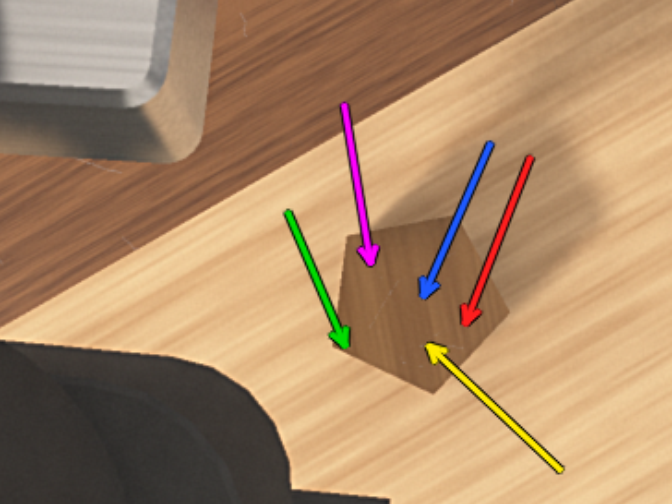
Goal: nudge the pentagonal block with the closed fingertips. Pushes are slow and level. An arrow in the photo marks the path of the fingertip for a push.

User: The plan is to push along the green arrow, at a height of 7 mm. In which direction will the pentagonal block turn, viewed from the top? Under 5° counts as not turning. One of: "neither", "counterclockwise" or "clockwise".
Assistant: counterclockwise

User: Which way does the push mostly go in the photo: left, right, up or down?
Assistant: down
